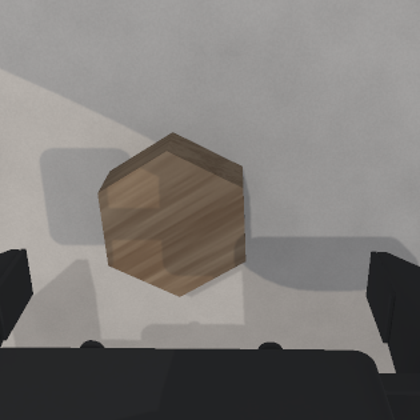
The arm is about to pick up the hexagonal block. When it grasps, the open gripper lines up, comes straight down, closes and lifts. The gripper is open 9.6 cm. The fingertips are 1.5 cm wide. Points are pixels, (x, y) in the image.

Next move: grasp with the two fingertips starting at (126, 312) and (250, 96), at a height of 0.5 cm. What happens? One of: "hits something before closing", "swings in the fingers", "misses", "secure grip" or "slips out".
secure grip
